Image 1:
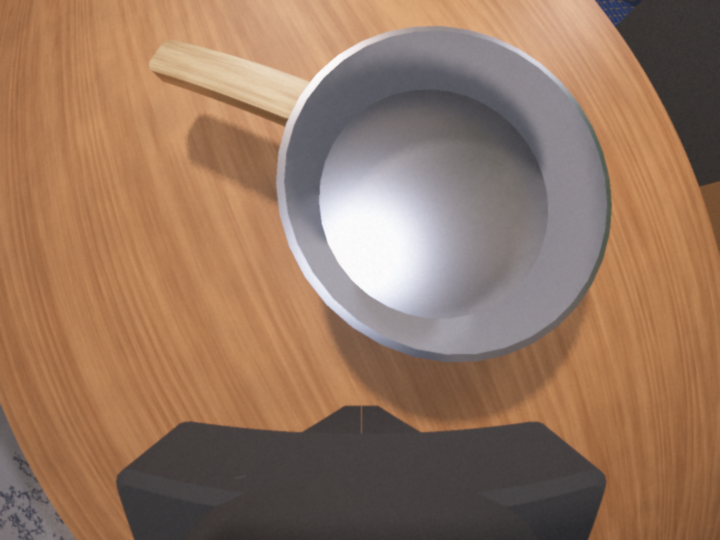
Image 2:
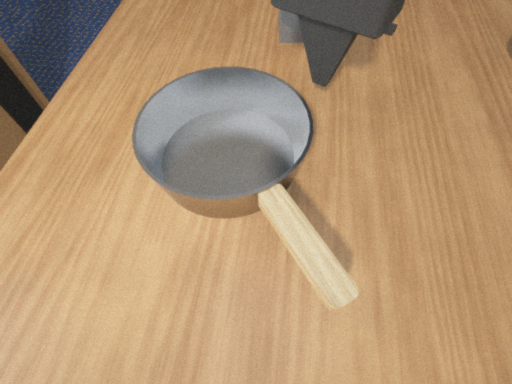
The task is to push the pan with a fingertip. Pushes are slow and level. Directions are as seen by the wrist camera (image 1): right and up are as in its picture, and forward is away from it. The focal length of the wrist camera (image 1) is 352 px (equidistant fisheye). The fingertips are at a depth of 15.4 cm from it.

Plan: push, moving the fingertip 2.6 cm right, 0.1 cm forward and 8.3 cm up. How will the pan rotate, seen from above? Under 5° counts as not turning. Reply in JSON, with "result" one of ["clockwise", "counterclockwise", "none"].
{"result": "none"}

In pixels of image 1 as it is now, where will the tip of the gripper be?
(419, 233)

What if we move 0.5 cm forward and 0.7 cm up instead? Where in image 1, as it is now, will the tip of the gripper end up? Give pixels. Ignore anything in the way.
(361, 396)

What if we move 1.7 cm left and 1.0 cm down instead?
(326, 432)

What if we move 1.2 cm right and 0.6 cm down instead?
(387, 425)

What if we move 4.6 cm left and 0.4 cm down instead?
(264, 418)

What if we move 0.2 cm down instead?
(361, 417)

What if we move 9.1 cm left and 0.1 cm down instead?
(182, 404)
